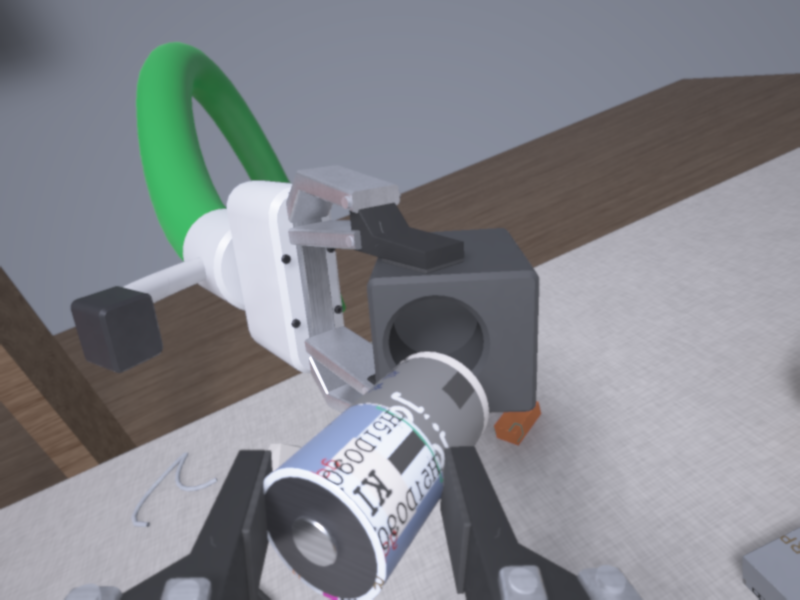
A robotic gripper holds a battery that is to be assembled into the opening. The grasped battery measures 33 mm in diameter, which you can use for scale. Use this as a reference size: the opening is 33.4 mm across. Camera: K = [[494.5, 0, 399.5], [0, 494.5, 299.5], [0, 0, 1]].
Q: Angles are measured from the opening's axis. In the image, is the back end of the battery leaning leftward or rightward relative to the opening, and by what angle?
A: Leftward, 25°

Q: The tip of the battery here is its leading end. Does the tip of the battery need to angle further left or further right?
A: Further left

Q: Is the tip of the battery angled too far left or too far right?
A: Too far right

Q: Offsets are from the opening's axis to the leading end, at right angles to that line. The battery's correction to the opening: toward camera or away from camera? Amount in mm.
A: Toward camera, 8.1 mm.
